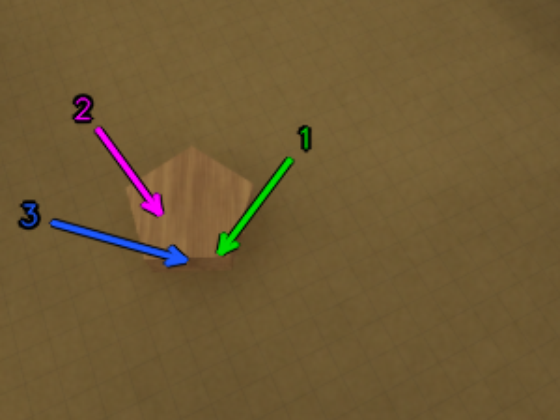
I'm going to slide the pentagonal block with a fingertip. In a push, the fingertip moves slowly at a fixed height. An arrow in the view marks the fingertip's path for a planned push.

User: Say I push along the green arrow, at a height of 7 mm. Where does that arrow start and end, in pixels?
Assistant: From [289, 160] to [221, 251]

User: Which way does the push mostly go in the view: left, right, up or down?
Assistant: down

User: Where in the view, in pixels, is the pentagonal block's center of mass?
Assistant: [191, 213]

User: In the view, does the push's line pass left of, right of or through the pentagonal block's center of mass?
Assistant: Right of it

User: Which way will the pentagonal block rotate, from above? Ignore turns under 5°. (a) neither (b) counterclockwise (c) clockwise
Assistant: c
